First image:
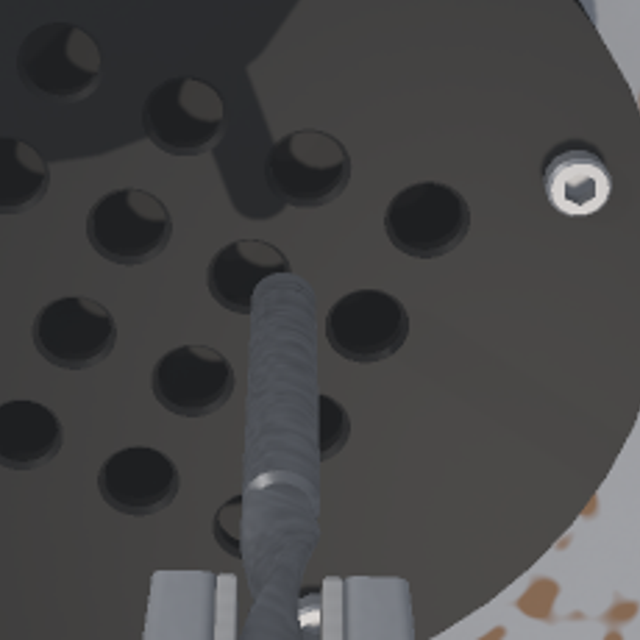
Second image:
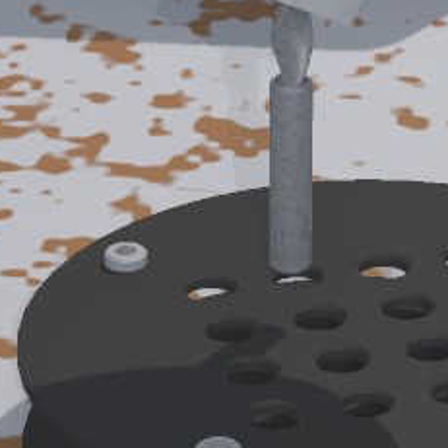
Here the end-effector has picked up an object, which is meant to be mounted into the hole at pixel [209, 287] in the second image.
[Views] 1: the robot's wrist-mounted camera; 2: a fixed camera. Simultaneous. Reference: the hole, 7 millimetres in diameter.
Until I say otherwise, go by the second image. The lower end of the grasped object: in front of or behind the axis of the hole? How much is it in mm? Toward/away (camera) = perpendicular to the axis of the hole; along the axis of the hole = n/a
8.8 mm in front
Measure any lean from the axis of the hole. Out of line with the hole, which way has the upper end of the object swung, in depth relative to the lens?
Toward the lens
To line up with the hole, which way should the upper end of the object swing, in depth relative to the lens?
Away from the lens
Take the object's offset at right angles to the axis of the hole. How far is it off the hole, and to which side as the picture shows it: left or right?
11.3 mm to the right
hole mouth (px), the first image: x=427, y=220
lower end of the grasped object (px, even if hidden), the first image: x=283, y=297
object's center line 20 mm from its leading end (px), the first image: x=282, y=435
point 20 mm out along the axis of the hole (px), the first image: x=459, y=344
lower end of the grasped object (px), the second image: x=290, y=265
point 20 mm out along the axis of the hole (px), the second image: x=206, y=157
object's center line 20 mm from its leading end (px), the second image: x=291, y=137
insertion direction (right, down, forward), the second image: [0.01, 0.92, 0.40]
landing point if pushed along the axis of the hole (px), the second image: x=291, y=314
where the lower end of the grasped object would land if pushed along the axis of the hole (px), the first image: x=279, y=253
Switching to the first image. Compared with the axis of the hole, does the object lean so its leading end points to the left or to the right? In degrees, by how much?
3° right
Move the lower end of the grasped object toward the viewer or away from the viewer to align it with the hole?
toward
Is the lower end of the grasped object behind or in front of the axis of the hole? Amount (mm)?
0.9 mm behind
